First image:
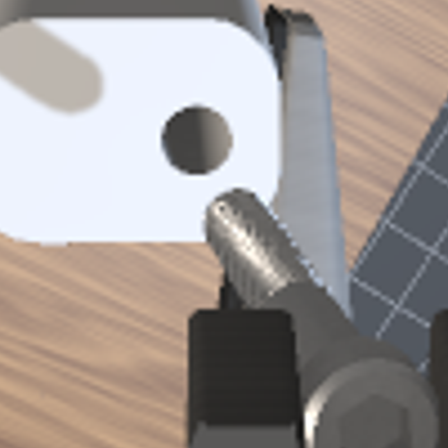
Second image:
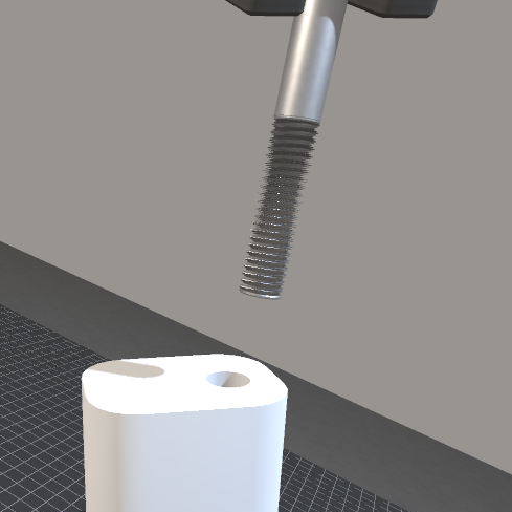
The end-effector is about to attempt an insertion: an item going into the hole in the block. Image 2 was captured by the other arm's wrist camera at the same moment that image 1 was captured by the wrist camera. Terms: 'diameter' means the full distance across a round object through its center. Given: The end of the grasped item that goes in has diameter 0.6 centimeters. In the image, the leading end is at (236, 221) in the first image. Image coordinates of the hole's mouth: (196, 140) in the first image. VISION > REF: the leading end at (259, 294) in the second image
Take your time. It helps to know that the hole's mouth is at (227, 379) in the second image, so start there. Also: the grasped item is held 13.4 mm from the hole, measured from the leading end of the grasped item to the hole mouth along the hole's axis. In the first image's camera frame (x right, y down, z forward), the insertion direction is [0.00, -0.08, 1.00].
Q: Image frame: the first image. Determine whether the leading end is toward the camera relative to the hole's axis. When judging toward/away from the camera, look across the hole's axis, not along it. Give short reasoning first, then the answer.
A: The first image: leading end at (236, 221), hole at (196, 140)
The second image: leading end at (259, 294), hole at (227, 379)
Let g be the gap along the axis, d the offset away from the first image's camera, and s the offset to the right in the first image
s ≈ 2.5 mm
In the first image it looks 7.0 mm out along the axis: 0.28 g + 0.96 d - 0.02 s = 7.0
In the second image it looks 11.8 mm out along the axis: 0.93 g - 0.33 d + 0.16 s = 11.8
Solving: g = 13.5 mm, d = 3.4 mm
=> no
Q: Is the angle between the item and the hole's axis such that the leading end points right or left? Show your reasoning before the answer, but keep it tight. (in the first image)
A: Leading end at (236, 221)
30 mm back along its center line: (325, 358)
If it were straight, that would be at (258, 364)
The difference has a component of 67.4 px right
At about 14.41 px/mm, that's 67.4 / 14.41 = 4.7 mm
Its rear end leans asin(4.7 / 30) = 9° that way, so its leading end points left
=> left
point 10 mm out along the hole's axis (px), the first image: (200, 174)
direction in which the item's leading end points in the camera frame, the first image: [-0.16, -0.07, 0.99]
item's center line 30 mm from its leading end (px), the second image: (310, 56)
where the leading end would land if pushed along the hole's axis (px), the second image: (254, 385)
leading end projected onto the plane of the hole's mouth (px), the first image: (228, 173)
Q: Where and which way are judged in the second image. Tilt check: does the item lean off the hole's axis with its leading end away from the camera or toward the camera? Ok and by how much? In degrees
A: toward, 4°
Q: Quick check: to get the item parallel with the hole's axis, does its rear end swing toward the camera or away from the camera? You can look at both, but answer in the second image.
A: toward
